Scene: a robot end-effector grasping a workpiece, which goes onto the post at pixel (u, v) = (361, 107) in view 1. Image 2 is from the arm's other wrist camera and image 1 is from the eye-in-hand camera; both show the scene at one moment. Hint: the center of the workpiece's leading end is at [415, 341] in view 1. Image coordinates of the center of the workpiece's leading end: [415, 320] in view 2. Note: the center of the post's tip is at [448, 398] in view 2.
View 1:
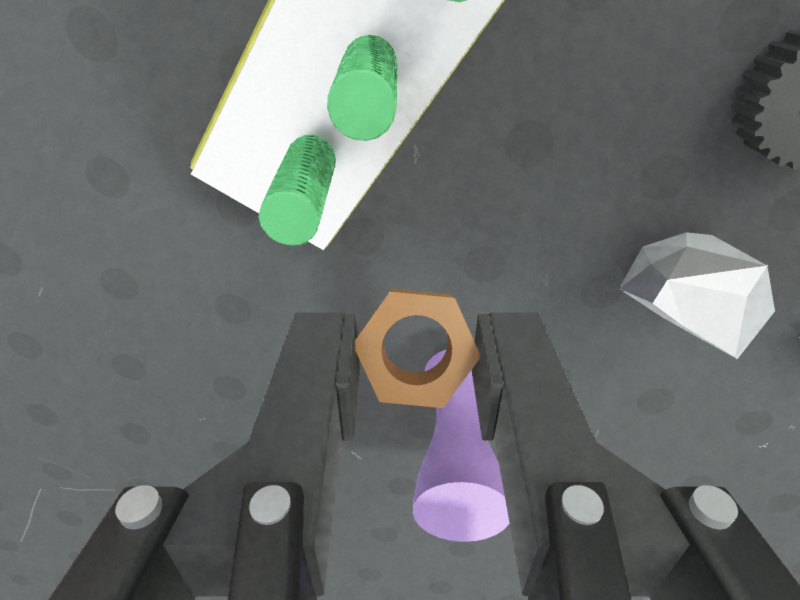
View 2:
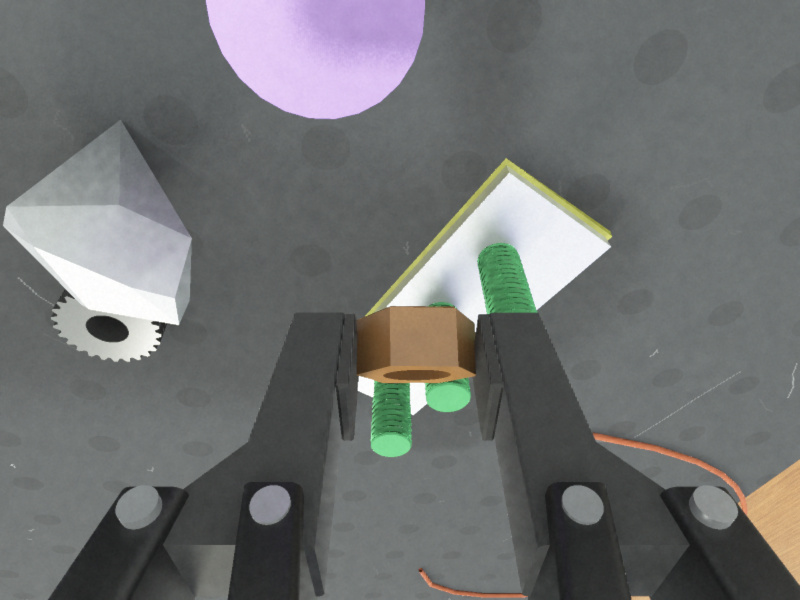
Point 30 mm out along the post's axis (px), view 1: [346, 181]
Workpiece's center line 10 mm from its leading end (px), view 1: [416, 350]
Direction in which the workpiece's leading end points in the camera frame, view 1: [0.01, -0.07, 1.00]
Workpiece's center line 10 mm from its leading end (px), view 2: [417, 374]
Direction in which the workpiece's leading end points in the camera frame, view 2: [-0.01, -0.95, 0.30]
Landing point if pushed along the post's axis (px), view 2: [414, 275]
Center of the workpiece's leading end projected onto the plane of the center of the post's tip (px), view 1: [414, 298]
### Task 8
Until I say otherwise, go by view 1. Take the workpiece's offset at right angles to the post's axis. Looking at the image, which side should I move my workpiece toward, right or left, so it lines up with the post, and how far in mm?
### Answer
Left, 11 mm
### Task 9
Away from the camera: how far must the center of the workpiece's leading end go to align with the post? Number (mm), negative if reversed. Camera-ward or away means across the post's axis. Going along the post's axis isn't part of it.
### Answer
-39
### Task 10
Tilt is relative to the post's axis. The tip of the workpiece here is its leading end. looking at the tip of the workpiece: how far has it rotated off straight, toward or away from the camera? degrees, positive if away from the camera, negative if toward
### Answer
+32°
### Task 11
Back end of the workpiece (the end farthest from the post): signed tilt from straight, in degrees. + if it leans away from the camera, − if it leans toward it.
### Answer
-32°
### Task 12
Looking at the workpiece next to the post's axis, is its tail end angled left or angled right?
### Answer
Left
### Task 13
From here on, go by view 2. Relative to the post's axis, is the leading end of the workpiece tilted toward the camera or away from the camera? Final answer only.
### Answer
Toward
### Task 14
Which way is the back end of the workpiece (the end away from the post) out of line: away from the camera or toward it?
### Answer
Away from the camera
